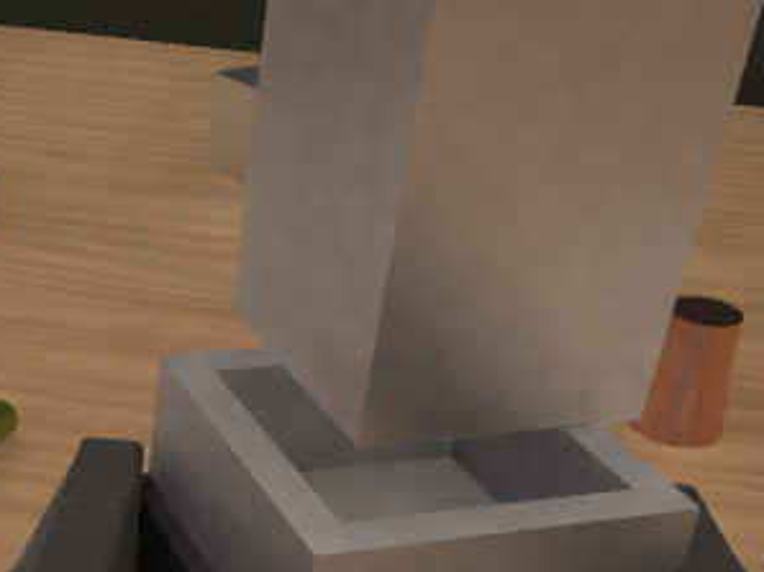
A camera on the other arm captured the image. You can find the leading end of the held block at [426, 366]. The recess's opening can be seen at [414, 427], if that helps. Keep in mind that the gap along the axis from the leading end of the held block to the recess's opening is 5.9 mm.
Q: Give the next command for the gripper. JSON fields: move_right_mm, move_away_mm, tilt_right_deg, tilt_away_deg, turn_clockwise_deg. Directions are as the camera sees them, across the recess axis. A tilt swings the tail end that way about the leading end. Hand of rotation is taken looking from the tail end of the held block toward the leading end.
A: {"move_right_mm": 0.0, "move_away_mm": 0.0, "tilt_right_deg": 0, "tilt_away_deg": 0, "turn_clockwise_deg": 0}

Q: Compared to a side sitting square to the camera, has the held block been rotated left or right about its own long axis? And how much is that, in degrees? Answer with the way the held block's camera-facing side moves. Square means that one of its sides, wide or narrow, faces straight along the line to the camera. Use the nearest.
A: 33° right

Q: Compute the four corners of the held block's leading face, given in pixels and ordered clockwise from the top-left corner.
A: [237, 315], [480, 300], [632, 421], [358, 448]

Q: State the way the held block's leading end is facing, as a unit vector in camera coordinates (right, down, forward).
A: [-0.09, 0.83, 0.55]

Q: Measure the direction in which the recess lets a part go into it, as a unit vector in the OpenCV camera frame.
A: [-0.09, 0.83, 0.55]

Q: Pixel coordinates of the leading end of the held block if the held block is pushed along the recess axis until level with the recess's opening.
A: [414, 427]
